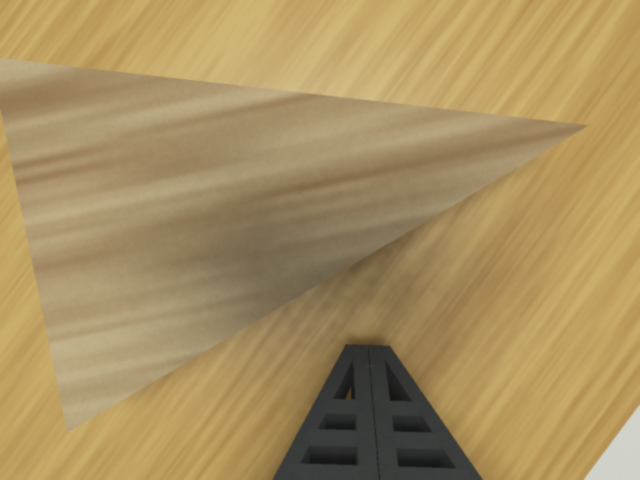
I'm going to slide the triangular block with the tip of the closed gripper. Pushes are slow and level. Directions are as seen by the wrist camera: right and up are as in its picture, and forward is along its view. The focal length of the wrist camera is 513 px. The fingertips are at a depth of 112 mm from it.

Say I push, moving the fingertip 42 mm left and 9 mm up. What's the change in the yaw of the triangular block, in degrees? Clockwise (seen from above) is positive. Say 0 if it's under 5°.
17

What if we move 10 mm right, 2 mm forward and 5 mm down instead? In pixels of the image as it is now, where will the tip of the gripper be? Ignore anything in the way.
(412, 377)

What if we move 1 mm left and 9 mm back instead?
(363, 367)

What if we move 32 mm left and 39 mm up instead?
(218, 179)

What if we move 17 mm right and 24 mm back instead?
(477, 390)
